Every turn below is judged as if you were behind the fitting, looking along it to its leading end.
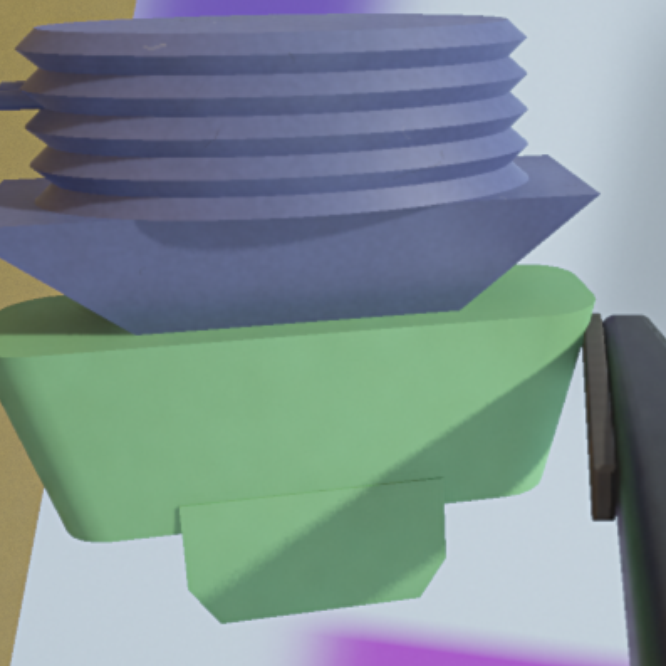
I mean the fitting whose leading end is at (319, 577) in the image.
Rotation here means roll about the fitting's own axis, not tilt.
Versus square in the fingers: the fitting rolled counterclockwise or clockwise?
counterclockwise
